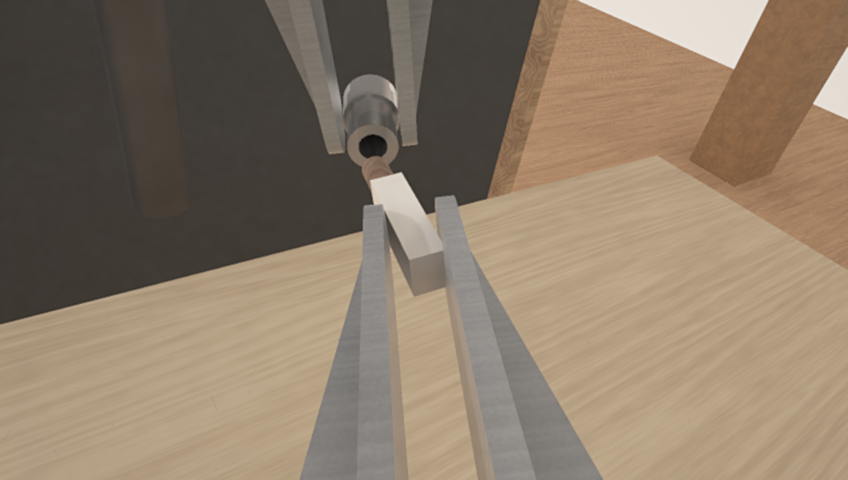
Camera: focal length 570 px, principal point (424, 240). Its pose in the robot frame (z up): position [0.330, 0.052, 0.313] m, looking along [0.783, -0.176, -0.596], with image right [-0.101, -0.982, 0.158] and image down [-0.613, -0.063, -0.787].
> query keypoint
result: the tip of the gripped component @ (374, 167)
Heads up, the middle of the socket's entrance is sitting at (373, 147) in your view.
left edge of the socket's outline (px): (358, 147)
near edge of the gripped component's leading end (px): (373, 155)
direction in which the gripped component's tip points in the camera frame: [-0.33, -0.60, 0.73]
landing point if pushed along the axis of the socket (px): (373, 156)
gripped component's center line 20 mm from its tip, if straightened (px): (376, 208)
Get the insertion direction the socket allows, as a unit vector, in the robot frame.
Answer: [1.00, 0.00, 0.04]
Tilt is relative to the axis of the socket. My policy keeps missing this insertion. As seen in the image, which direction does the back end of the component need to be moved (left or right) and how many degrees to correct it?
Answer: Left, 13.6 degrees
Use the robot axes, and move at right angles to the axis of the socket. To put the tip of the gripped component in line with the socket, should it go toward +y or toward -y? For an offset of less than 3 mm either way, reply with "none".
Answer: none
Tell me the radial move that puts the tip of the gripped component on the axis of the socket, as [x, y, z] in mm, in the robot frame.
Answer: [-0.1, 0.6, 3.4]
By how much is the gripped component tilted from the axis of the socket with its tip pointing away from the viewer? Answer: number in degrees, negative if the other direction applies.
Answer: 1.3
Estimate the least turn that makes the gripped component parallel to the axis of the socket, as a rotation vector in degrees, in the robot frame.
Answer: [1, -3, -13]
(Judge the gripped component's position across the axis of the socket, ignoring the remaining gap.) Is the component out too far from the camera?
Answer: Yes
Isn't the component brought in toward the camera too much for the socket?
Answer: No
